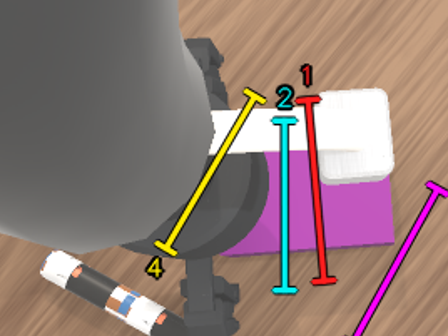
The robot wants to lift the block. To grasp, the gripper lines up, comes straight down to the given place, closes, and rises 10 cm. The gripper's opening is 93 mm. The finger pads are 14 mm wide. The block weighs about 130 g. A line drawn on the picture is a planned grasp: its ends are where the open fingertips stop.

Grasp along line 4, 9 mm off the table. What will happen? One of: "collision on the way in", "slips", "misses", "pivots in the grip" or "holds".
slips
